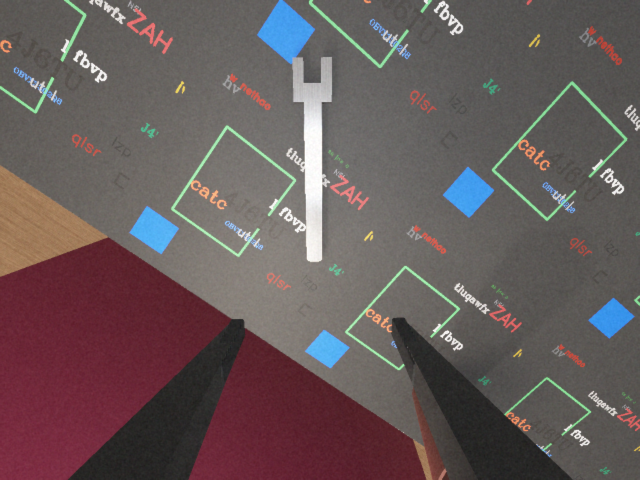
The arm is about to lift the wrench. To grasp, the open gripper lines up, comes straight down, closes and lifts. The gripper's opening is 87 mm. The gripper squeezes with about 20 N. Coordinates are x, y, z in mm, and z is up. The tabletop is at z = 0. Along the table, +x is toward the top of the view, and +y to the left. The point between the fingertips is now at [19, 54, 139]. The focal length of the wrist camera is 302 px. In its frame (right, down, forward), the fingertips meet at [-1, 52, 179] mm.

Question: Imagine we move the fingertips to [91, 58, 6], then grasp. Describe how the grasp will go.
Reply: It's held firmly, and lifts cleanly.
